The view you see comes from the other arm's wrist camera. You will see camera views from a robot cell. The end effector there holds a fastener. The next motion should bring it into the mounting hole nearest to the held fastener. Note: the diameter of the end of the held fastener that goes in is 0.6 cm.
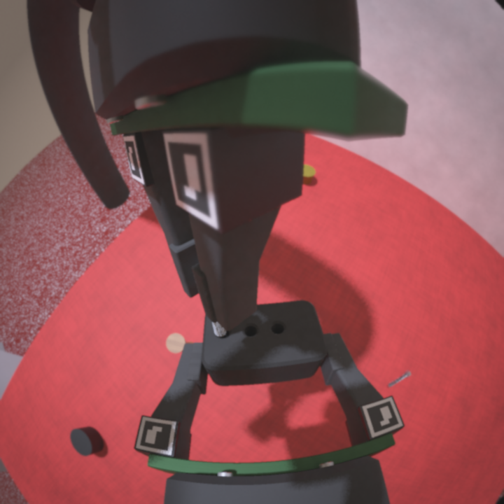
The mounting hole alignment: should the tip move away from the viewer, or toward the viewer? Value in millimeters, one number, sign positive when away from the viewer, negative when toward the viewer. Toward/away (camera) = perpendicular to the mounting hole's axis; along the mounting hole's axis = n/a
+0.6
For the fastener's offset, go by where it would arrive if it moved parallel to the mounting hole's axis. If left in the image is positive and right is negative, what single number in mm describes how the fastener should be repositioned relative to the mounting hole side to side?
-1.3 mm
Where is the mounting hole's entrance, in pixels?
(223, 331)
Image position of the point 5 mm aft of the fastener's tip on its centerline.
(219, 326)
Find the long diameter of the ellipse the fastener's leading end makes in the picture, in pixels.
11 px
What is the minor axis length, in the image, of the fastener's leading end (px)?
10 px
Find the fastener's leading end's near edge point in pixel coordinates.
(221, 336)
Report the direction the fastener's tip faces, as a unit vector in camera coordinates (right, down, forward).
[0.00, 0.76, 0.65]
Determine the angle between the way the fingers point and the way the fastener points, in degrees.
4 degrees
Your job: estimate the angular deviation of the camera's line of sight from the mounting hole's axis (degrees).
33 degrees
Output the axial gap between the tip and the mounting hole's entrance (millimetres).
1.5 mm
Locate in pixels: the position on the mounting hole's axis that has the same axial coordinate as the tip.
(222, 330)
